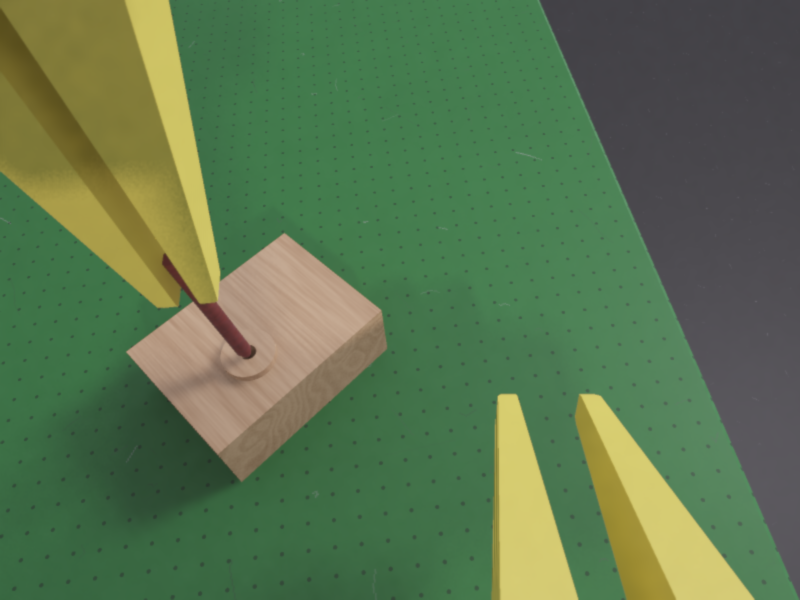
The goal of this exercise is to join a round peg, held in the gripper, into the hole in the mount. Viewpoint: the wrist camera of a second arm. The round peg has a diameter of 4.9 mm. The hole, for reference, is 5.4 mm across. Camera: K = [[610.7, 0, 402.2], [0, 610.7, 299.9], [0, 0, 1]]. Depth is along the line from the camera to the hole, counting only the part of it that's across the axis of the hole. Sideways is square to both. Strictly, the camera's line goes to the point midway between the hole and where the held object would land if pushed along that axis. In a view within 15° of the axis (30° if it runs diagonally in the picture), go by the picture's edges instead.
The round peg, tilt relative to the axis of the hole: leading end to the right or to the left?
Right
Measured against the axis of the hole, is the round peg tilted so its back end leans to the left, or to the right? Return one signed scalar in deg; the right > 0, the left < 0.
-6
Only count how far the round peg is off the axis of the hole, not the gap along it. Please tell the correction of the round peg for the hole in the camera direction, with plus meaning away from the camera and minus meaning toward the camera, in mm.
+1 mm
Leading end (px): [246, 353]
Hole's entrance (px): [248, 352]
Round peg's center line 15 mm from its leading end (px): [227, 330]
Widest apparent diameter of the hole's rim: 17 px
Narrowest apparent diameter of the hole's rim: 14 px
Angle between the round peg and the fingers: 8 degrees
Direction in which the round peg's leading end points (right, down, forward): [0.17, 0.54, 0.82]
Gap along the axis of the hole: 1 mm
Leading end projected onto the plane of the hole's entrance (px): [247, 356]
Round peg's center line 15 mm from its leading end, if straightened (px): [233, 329]
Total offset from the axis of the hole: 1 mm
